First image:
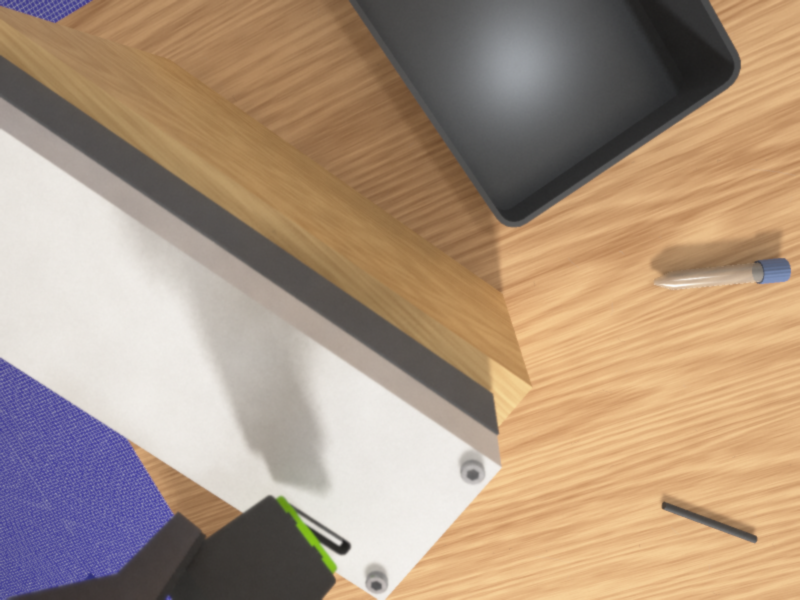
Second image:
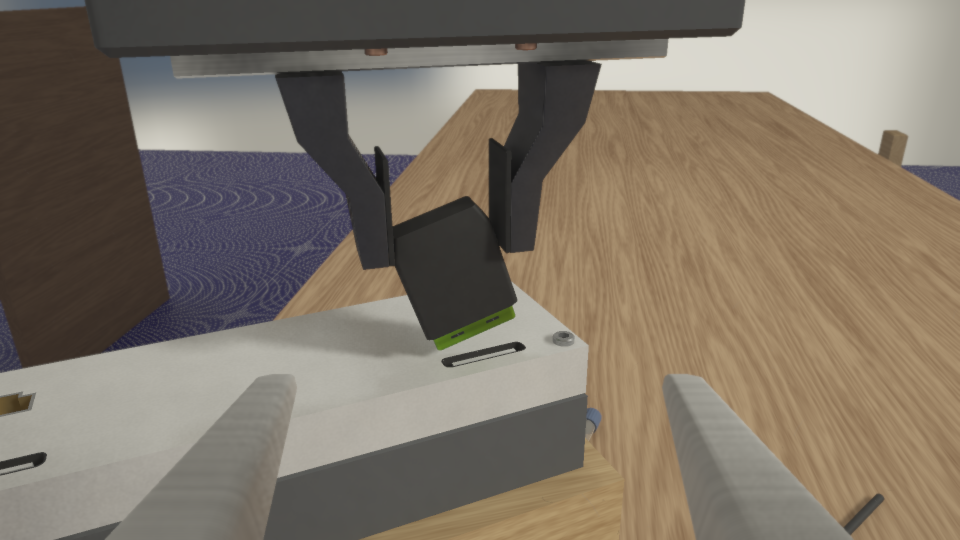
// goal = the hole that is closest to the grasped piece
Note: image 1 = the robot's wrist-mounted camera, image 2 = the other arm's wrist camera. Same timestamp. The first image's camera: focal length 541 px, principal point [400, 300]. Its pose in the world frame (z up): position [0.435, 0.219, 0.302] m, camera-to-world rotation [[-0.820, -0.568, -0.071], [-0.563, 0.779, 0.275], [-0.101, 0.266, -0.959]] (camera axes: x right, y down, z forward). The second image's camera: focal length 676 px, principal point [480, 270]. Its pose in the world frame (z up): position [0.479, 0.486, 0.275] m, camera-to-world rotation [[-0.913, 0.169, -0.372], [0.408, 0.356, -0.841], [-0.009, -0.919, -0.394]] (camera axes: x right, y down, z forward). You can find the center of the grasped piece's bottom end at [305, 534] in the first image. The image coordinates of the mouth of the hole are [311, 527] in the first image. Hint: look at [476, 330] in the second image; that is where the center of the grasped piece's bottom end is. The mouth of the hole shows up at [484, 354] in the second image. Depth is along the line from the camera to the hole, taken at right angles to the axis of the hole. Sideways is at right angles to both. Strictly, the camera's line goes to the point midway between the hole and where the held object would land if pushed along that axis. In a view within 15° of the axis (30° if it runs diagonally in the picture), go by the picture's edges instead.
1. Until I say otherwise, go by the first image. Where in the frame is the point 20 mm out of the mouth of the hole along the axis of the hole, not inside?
[290, 580]

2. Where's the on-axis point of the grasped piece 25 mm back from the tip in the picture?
[249, 586]

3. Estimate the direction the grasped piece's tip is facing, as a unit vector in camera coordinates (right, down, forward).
[0.35, -0.07, 0.93]

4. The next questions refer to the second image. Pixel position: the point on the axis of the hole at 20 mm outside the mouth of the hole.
[483, 293]

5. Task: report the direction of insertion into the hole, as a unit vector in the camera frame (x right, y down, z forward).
[0.01, 0.92, 0.39]

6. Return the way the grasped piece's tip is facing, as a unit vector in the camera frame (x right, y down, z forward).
[0.30, 0.82, 0.49]

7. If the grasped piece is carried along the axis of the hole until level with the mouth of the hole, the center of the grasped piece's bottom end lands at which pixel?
[476, 351]

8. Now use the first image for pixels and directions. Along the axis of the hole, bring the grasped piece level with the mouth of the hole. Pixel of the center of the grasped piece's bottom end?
[311, 518]

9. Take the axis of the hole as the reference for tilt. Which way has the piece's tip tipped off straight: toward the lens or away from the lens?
Away from the lens, by 4.7°.

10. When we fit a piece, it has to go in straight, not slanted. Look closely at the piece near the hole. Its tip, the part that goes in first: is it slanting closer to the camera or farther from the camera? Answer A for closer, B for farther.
B

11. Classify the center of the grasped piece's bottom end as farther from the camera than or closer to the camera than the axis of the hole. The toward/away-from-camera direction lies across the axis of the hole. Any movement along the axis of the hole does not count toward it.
Closer

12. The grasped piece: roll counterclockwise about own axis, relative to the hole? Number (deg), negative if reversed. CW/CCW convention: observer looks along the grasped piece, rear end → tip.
-8.5

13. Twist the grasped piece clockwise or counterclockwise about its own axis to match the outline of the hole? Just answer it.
Counterclockwise
